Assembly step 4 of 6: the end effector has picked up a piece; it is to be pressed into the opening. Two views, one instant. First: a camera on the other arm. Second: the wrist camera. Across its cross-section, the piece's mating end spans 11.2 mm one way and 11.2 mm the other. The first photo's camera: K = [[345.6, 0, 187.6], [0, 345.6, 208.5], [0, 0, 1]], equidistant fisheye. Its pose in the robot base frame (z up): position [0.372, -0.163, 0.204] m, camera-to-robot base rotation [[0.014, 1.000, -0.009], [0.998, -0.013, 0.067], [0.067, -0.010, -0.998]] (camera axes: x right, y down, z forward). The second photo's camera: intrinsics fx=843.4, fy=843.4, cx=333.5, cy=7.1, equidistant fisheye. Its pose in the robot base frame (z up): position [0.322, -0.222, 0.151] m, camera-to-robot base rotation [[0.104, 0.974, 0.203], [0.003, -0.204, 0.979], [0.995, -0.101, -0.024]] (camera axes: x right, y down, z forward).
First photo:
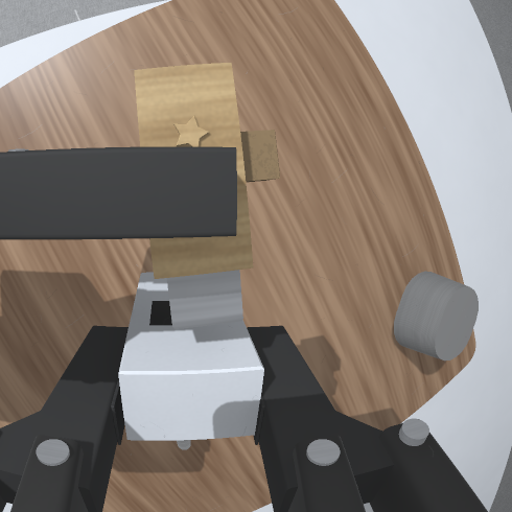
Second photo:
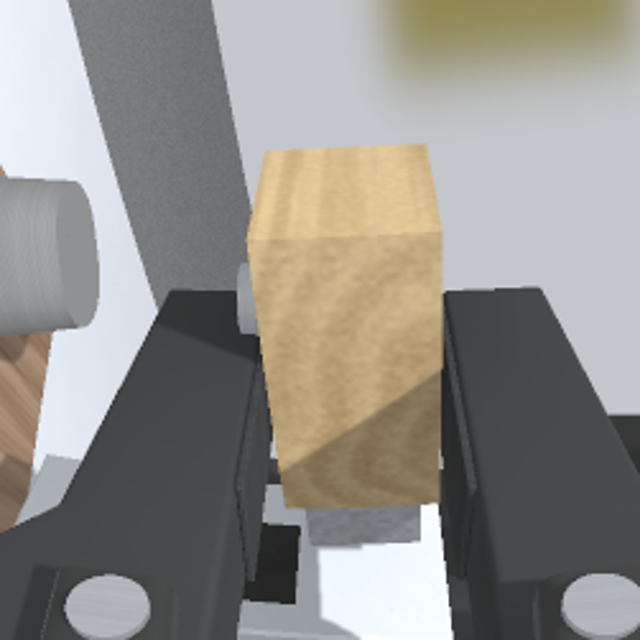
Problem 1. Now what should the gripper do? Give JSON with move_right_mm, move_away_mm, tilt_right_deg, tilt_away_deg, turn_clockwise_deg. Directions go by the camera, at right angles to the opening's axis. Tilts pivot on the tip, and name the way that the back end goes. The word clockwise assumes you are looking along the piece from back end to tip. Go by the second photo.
{"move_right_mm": -12.5, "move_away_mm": -4.3, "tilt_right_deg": 7, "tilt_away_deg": 5, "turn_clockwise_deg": 0}

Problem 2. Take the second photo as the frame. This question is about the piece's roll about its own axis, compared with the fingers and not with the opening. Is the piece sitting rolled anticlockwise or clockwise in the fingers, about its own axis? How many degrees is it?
clockwise, 0.1°
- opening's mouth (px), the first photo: [178, 311]
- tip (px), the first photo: [205, 314]
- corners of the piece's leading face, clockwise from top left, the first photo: [174, 308], [230, 301], [241, 321], [174, 329]
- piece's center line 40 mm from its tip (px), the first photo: [181, 81]
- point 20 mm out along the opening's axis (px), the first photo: [177, 218]
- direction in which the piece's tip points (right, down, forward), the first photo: [0.10, 0.99, 0.04]
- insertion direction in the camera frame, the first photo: [0.00, 0.99, 0.16]
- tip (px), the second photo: [365, 506]
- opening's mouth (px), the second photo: [242, 559]
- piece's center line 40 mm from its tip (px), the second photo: [345, 189]
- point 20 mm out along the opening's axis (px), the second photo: [244, 424]
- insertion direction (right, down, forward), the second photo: [-0.07, 0.98, 0.20]
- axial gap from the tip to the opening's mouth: 5.6 mm
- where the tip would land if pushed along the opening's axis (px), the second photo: [360, 539]
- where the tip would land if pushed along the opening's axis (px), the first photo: [204, 341]

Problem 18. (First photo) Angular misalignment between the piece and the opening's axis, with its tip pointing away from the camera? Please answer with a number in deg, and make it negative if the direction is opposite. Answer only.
-6.9
